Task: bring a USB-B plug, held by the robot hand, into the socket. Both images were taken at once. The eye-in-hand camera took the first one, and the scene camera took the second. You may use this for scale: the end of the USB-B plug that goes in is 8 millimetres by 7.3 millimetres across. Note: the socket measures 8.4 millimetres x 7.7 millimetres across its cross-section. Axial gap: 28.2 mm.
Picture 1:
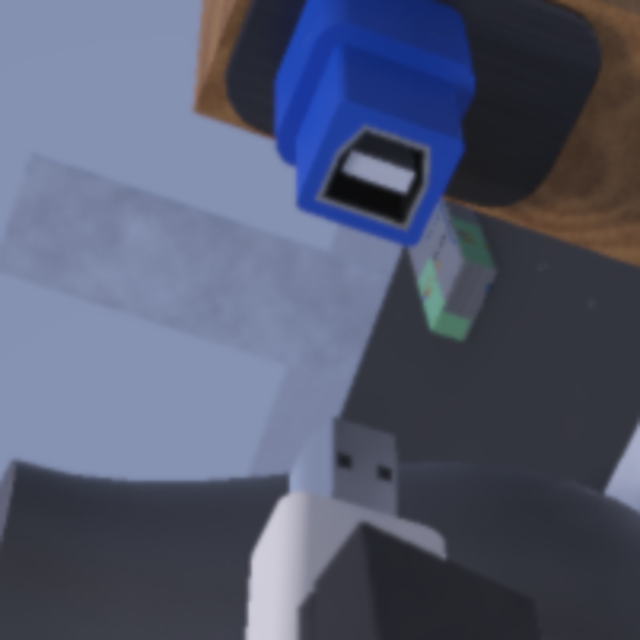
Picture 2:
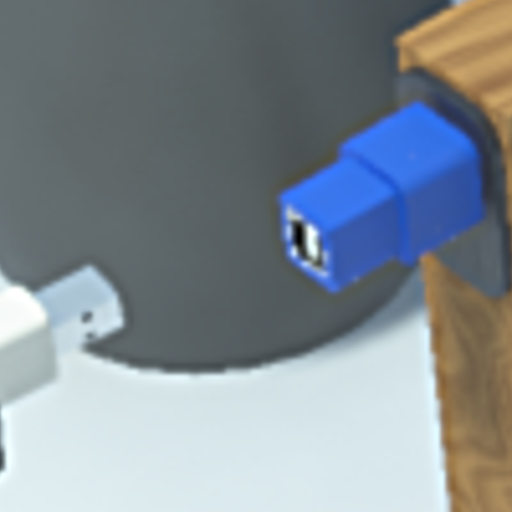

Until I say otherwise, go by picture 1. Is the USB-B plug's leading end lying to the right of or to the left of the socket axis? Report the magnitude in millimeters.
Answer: left, 4.3 mm

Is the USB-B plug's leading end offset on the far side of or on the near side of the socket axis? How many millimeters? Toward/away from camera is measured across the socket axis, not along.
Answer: far side, 11.8 mm

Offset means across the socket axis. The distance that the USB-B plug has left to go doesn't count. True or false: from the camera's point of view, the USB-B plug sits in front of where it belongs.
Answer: False

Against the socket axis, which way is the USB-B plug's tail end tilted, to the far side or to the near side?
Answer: far side

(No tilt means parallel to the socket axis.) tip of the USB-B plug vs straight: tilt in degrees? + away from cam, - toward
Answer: -4°

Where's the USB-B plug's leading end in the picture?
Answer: (348, 455)

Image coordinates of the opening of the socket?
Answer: (378, 176)

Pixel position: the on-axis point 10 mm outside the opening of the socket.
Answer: (383, 227)

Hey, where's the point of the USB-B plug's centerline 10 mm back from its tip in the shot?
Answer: (347, 532)

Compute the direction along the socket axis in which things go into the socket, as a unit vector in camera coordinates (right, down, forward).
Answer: [0.04, -0.62, 0.78]

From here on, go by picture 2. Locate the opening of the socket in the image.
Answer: (307, 244)

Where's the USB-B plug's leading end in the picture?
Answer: (108, 298)

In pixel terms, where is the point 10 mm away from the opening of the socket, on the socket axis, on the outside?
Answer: (254, 275)

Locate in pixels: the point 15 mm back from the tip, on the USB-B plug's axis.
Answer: (22, 341)

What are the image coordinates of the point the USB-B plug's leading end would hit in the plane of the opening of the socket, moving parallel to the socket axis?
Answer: (257, 211)

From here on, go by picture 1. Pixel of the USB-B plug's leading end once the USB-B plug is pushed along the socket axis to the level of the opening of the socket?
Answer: (340, 290)
